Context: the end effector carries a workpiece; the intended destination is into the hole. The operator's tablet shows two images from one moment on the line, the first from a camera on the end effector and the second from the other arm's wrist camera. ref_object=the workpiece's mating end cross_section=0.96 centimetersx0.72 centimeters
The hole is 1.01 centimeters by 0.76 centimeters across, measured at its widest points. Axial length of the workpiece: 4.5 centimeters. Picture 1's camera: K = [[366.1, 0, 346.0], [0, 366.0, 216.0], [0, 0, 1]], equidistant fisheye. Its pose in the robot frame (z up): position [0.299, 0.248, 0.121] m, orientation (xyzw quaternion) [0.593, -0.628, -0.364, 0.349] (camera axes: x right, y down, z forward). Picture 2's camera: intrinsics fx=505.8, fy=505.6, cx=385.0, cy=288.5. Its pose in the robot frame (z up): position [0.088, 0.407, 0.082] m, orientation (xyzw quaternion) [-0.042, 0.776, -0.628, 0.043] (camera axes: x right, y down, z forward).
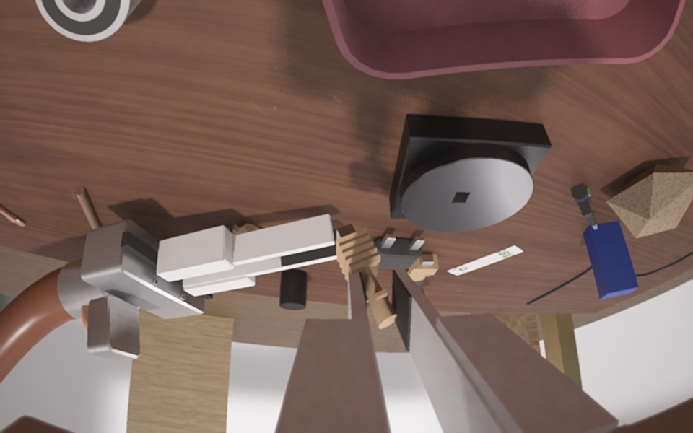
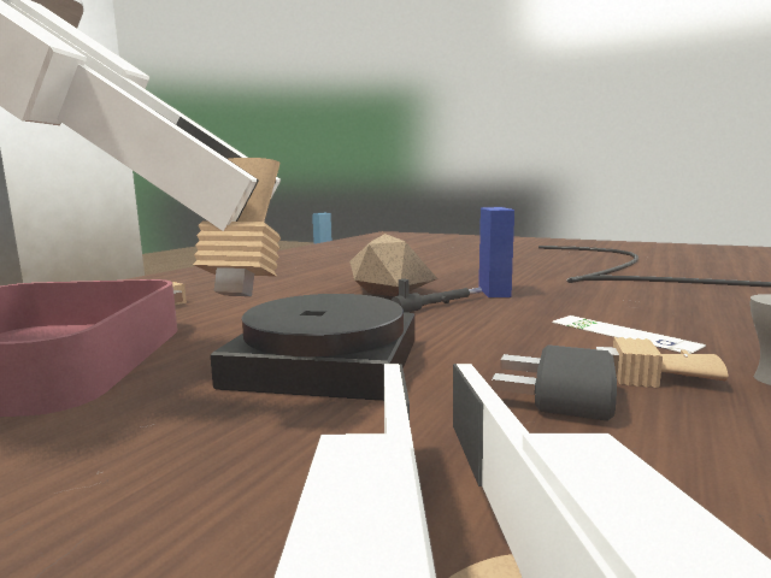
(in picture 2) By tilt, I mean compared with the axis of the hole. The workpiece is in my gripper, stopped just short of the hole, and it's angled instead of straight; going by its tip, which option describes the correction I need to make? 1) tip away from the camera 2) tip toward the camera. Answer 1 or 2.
1
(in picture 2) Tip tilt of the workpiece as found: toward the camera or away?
As found, the tip is tilted 21.4° toward the camera.
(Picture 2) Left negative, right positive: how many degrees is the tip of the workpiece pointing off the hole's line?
-9.3°
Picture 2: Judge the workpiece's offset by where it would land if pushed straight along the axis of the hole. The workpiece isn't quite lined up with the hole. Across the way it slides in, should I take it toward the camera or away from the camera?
away
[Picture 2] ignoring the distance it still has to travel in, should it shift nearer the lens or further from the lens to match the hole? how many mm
further from the lens, 52.3 mm
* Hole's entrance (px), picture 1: (460, 197)
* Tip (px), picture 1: (343, 230)
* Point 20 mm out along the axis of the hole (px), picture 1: (467, 232)
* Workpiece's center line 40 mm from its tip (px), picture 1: (382, 311)
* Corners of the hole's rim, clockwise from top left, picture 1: (456, 191), (470, 192), (465, 202), (451, 202)
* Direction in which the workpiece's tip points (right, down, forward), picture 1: [-0.40, -0.80, 0.44]
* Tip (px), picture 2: (233, 294)
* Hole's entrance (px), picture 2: (313, 313)
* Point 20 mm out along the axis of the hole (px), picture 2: (311, 268)
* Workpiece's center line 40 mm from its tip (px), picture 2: (247, 176)
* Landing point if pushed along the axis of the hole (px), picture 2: (238, 358)
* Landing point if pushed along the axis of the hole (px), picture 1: (343, 189)
